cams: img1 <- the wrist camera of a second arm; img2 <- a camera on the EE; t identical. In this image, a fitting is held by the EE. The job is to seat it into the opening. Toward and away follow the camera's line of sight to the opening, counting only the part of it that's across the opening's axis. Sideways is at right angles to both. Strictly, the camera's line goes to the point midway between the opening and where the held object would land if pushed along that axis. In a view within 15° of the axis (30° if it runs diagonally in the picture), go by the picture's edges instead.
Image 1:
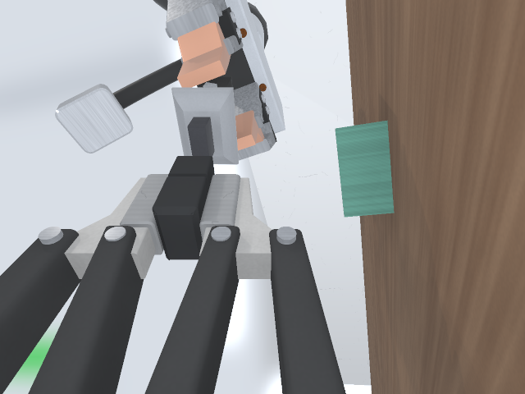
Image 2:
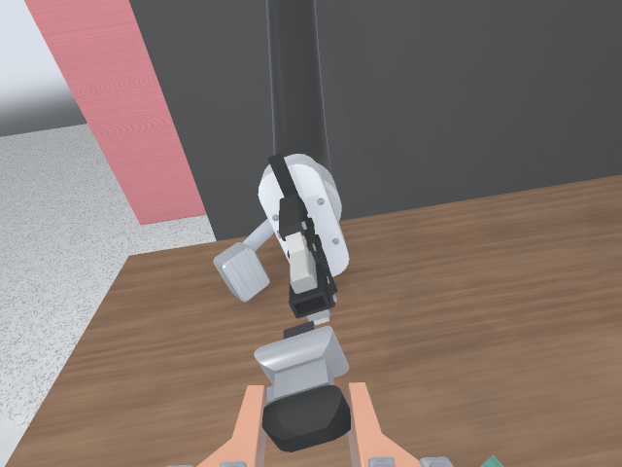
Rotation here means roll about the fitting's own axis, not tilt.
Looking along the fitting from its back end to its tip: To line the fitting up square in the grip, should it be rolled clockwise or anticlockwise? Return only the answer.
Clockwise
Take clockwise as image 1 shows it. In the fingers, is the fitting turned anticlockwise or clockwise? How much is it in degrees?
Clockwise, 19°
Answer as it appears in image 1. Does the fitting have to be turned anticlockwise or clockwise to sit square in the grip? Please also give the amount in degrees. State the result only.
Anticlockwise, 19°
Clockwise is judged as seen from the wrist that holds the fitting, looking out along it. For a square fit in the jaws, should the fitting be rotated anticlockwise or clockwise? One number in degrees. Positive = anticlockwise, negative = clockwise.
-19
